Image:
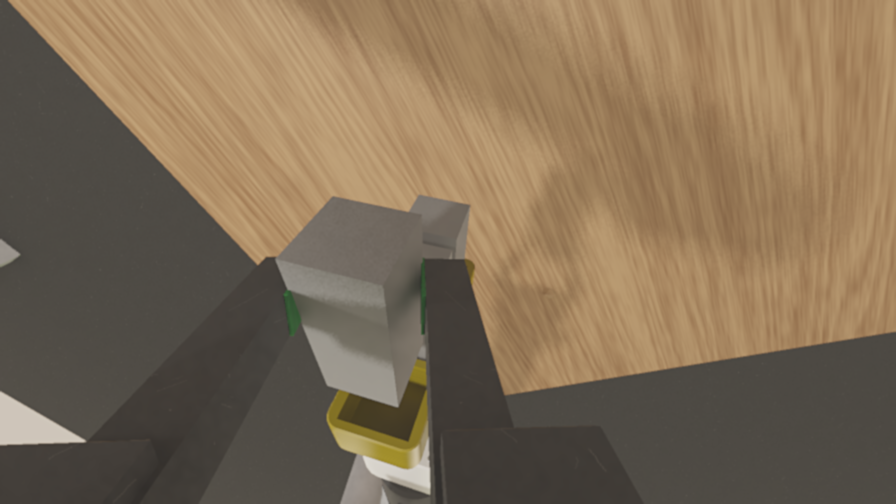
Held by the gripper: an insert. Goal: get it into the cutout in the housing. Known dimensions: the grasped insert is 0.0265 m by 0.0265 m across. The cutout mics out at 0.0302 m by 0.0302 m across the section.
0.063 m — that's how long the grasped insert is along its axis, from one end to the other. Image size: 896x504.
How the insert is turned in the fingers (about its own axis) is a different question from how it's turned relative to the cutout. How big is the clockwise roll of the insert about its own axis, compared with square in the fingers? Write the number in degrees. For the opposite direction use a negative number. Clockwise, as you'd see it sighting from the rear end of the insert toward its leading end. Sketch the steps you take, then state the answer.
Across its leading end, its midline runs from [345, 353] to [411, 372]
Square in the fingers, that would run from [341, 363] to [413, 361]
So it's rolled about 19° clockwise
Final answer: 19
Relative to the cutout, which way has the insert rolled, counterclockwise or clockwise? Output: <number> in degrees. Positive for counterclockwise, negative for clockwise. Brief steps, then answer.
Across its leading end, its midline runs from [345, 353] to [411, 372]
Matched to the cutout, that would run from [345, 353] to [411, 372]
So it's rolled about 0°
Final answer: 0
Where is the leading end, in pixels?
[377, 362]
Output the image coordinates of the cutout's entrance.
[387, 393]
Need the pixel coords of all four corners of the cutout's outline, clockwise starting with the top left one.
[369, 353], [432, 371], [408, 442], [336, 418]
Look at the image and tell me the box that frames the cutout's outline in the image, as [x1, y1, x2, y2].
[336, 353, 432, 442]
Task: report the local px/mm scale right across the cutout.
2.5
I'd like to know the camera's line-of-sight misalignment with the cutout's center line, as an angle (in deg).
25 degrees
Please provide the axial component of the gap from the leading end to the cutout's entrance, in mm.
24.7 mm
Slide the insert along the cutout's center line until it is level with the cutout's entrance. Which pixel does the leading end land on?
[383, 392]
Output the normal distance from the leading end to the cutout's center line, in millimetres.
1.7 mm
